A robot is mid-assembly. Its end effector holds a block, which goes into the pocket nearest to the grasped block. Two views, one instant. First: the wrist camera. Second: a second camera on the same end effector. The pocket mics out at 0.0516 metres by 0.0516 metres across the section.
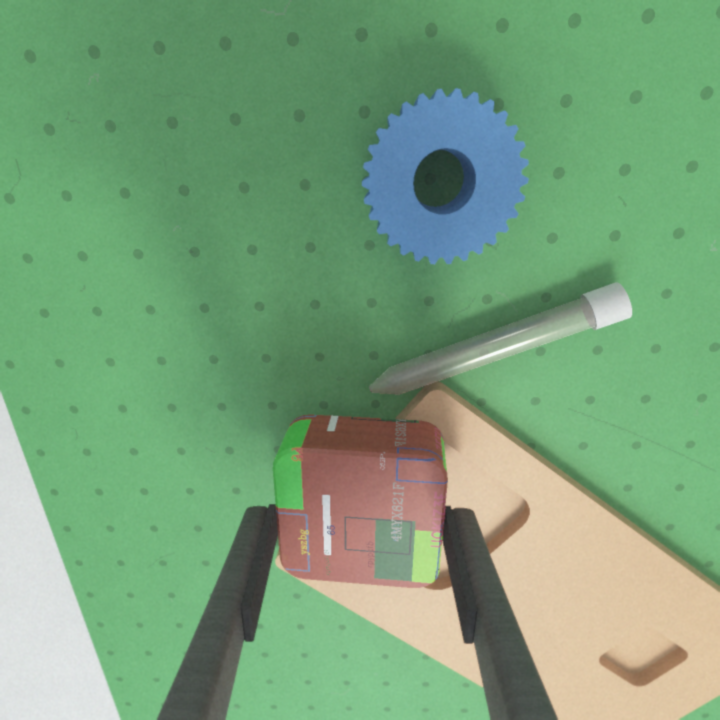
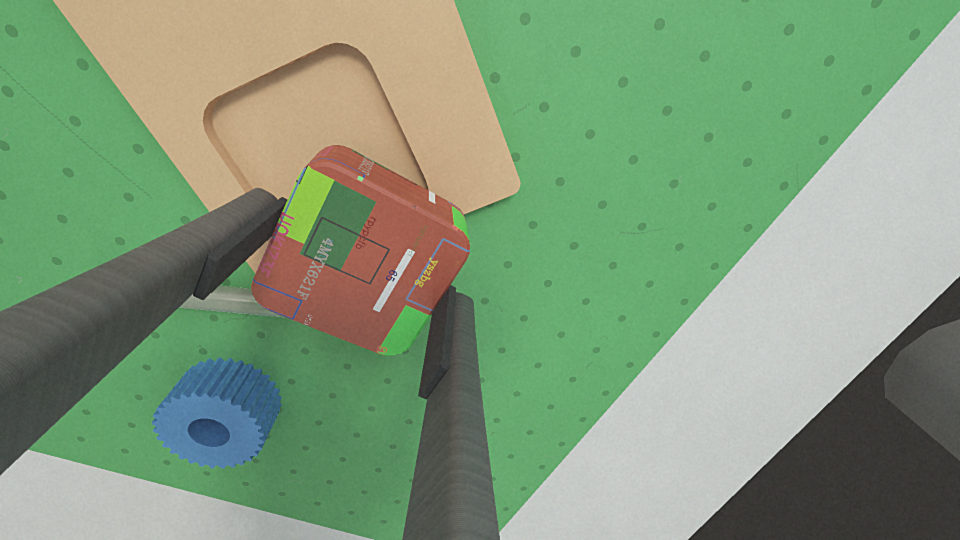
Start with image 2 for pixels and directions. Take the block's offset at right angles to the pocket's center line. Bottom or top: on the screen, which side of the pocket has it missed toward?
bottom
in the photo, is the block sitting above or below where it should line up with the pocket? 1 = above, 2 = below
2
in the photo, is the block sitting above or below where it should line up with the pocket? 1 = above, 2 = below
2
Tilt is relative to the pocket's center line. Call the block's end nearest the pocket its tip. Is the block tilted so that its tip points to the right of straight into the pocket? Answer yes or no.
no
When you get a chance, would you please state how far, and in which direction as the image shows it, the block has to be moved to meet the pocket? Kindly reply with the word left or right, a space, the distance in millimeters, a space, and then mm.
left 11.3 mm
